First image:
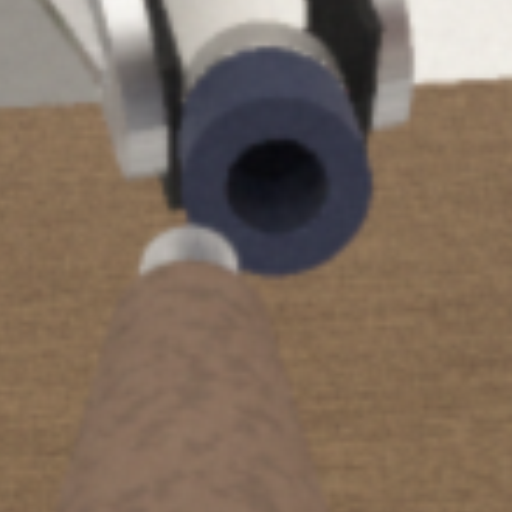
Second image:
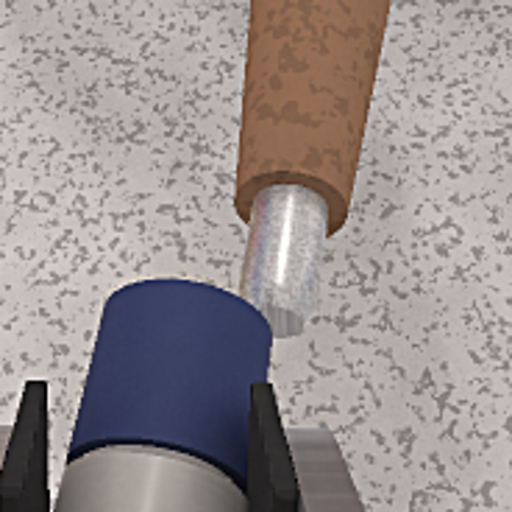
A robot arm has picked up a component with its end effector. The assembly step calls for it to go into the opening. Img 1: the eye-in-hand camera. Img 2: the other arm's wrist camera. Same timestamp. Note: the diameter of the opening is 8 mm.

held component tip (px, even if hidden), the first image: (189, 261)
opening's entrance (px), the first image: (277, 188)
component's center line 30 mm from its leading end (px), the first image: (191, 448)
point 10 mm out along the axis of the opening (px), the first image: (285, 235)
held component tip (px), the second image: (274, 322)
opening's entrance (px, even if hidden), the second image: (187, 328)
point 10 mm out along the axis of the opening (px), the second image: (204, 235)
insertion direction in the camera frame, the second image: [-0.18, 0.78, -0.60]
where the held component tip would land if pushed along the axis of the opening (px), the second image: (269, 361)
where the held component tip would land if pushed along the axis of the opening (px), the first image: (188, 241)
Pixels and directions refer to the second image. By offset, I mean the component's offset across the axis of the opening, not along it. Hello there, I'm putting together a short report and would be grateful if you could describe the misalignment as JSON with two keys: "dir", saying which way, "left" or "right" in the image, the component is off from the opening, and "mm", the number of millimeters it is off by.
{"dir": "right", "mm": 8}
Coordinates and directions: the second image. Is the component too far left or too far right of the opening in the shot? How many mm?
Right, 8 mm
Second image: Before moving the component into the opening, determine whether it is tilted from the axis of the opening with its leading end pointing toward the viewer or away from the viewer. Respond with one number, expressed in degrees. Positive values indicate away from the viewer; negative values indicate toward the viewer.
0
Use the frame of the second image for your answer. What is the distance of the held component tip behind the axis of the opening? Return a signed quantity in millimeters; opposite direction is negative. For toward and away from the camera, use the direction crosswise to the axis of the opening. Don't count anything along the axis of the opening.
3
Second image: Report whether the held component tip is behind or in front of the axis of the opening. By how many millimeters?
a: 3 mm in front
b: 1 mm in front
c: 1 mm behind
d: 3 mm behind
d
